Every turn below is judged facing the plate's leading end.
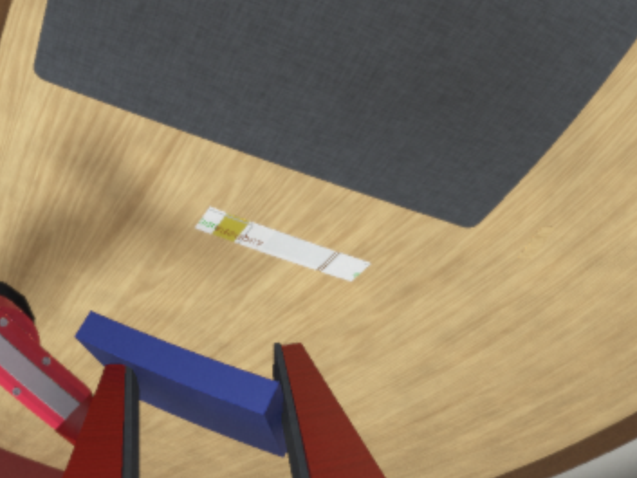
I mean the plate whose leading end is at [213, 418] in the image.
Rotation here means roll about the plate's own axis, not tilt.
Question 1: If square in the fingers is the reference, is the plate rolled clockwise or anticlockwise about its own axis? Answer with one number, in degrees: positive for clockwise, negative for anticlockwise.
-31.9

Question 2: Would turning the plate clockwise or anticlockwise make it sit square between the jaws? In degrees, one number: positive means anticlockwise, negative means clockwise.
-31.9
